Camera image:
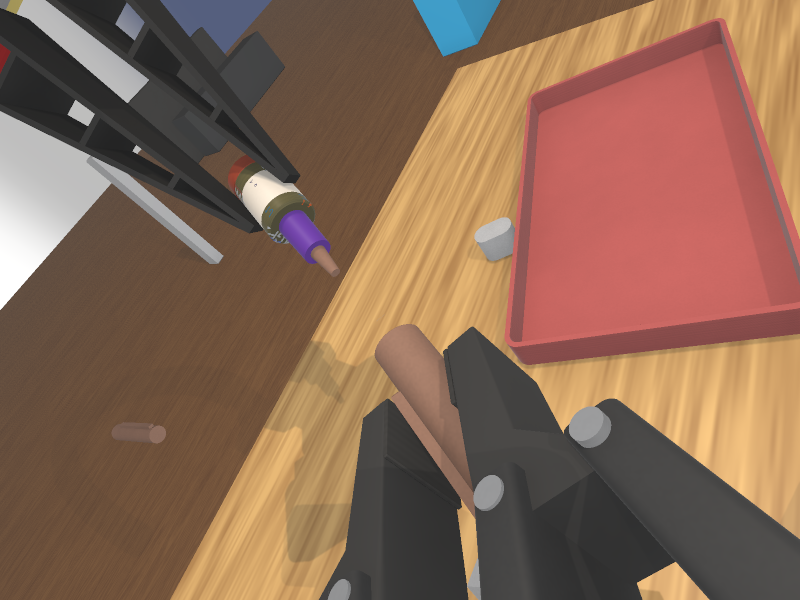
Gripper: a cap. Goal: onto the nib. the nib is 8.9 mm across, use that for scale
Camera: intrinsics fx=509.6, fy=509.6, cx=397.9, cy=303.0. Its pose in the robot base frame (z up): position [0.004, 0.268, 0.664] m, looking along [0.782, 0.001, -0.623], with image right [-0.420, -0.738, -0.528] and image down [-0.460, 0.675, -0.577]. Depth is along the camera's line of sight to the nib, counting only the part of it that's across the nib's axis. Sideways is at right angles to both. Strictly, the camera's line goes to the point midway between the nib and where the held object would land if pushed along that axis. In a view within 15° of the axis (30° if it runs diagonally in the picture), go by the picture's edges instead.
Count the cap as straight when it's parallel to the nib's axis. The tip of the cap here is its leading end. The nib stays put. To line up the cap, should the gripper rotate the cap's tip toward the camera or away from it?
Rotate the tip 8° toward the camera.
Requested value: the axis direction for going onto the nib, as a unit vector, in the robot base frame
[0.92, 0.00, 0.38]
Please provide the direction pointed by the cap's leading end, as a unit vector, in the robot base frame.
[0.97, -0.03, 0.25]
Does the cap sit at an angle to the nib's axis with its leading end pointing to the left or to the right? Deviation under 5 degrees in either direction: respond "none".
none
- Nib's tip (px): [335, 272]
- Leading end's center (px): [397, 343]
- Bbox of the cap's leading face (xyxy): [374, 323, 419, 363]
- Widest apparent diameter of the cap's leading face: 53 px
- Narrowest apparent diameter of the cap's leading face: 29 px
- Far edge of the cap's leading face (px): [406, 354]
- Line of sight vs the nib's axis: 54 degrees
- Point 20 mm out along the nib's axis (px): [379, 323]
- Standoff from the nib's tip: 27 mm
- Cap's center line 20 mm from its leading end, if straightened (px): [451, 406]
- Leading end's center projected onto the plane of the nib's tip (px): [335, 272]
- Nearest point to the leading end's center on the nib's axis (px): [397, 344]
